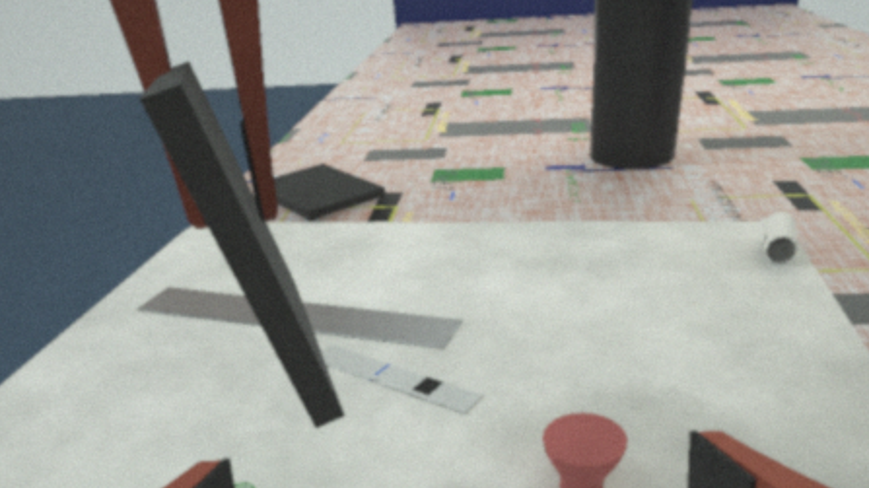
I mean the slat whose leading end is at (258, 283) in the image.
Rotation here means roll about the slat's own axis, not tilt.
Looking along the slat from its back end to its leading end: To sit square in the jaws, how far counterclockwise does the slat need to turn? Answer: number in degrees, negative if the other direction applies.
15
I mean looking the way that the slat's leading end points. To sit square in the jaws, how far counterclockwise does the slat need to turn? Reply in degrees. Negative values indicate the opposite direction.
15
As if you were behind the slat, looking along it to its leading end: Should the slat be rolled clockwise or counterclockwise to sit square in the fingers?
counterclockwise
